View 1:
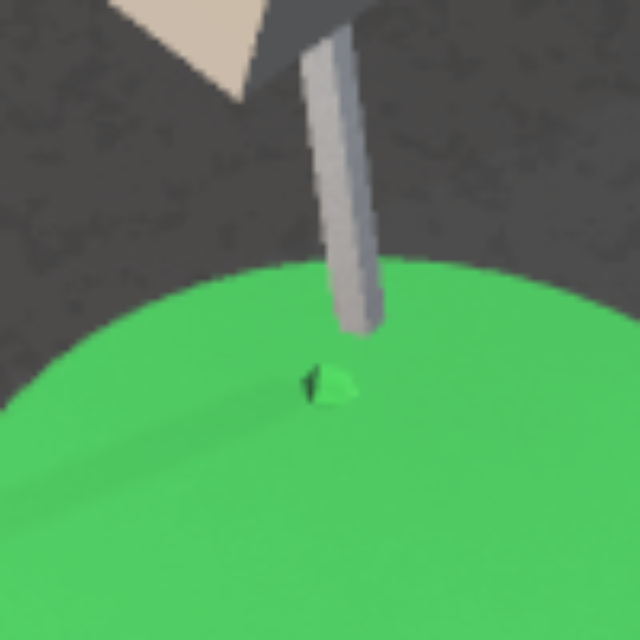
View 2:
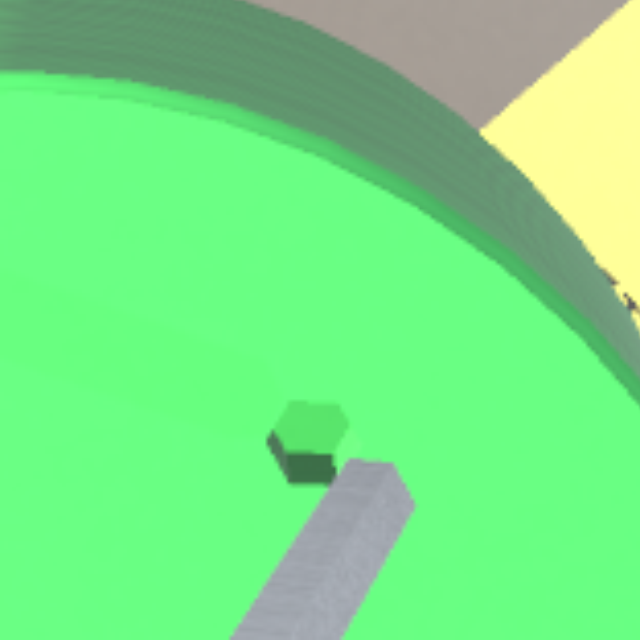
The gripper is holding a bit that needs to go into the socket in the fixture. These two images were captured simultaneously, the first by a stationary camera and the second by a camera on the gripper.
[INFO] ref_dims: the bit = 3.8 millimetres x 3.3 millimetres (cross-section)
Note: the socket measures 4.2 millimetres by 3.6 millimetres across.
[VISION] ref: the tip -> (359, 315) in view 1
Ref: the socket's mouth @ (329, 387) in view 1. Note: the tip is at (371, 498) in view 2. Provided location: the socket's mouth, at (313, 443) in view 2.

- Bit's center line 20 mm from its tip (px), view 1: (342, 182)
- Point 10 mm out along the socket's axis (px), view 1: (344, 304)
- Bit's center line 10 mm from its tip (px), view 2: (325, 574)
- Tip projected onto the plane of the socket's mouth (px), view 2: (363, 447)
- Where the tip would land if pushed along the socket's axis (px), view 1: (349, 371)
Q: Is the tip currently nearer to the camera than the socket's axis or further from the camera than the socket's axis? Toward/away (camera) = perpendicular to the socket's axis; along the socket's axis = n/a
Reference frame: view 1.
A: Further
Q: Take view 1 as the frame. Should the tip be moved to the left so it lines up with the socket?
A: Yes
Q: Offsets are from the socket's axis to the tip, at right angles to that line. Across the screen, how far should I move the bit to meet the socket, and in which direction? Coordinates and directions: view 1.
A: 1.2 mm to the left
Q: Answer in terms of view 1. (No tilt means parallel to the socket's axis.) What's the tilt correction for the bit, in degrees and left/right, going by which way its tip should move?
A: 8° left
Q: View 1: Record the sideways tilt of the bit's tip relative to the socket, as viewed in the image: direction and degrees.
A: Right, 8°
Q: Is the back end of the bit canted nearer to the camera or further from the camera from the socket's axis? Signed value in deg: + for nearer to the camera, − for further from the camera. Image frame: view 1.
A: 11
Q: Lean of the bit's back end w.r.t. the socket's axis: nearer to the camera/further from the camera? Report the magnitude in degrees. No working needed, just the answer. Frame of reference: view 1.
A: Nearer, 11 degrees
